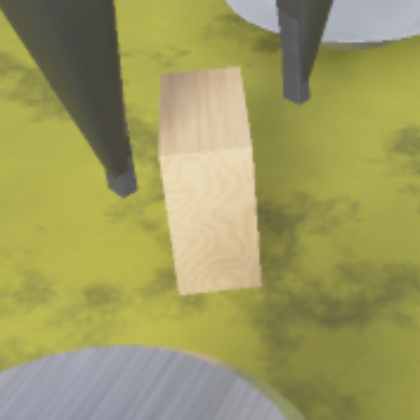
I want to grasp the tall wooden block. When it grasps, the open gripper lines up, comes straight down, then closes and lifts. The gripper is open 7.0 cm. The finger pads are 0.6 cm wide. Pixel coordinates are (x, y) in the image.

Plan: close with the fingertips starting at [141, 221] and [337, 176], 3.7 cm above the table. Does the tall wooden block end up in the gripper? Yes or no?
Yes
